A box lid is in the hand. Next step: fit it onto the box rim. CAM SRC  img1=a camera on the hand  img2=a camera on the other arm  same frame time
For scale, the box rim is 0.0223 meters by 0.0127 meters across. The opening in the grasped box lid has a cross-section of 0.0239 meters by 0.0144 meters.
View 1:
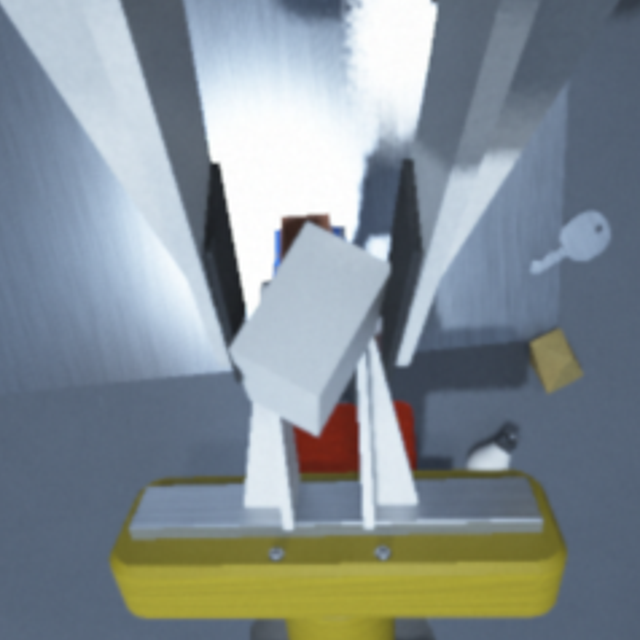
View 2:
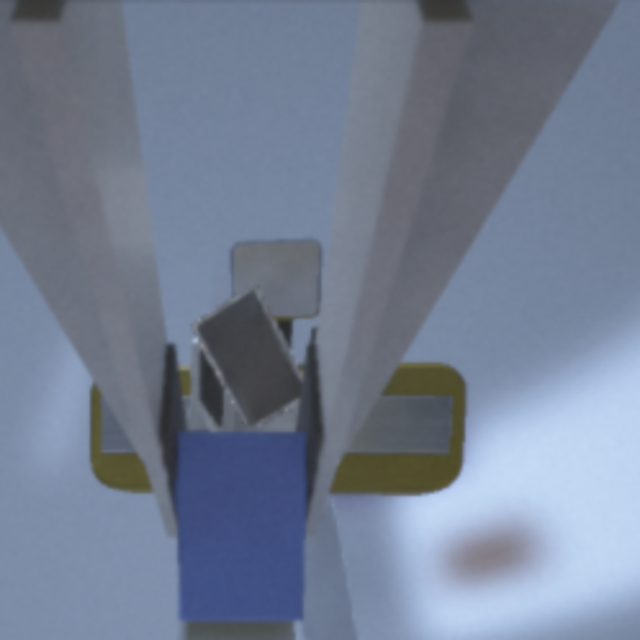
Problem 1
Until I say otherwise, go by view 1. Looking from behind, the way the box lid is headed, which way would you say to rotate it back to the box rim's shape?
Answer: Counterclockwise.

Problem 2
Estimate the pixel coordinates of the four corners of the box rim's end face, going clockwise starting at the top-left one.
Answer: (279, 214), (330, 211), (332, 291), (278, 294)

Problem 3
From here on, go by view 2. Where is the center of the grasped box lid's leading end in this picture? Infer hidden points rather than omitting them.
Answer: (251, 360)

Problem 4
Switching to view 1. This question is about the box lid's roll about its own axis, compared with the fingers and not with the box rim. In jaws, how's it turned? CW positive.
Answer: +29°

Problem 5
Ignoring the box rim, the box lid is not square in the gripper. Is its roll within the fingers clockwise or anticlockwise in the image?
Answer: Clockwise

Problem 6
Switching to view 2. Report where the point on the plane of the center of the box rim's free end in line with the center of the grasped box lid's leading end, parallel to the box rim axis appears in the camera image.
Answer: (252, 356)

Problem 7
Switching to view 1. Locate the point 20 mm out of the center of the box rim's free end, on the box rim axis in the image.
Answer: (294, 196)

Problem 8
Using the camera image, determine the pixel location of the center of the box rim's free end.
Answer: (305, 252)

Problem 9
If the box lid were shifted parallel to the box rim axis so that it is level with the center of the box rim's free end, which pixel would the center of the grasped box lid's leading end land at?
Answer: (315, 374)

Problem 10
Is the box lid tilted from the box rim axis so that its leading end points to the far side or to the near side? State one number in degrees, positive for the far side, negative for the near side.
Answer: +6

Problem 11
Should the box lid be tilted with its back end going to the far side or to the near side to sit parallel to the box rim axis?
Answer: Far side

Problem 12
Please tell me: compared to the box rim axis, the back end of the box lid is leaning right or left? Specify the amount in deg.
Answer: 4 degrees right

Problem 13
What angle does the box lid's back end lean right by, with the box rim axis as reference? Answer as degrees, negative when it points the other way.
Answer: +4

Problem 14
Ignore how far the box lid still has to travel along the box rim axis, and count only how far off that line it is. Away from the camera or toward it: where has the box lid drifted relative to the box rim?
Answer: Toward it

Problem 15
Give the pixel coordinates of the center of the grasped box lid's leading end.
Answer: (313, 367)

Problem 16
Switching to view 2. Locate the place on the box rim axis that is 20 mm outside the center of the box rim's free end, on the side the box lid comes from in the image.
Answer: (241, 503)

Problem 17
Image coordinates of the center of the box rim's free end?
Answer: (241, 510)

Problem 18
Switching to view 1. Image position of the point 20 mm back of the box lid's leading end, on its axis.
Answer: (313, 333)

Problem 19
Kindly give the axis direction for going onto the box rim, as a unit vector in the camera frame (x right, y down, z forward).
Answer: [0.10, 0.30, 0.95]

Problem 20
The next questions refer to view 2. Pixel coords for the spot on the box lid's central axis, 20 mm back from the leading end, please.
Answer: (258, 367)
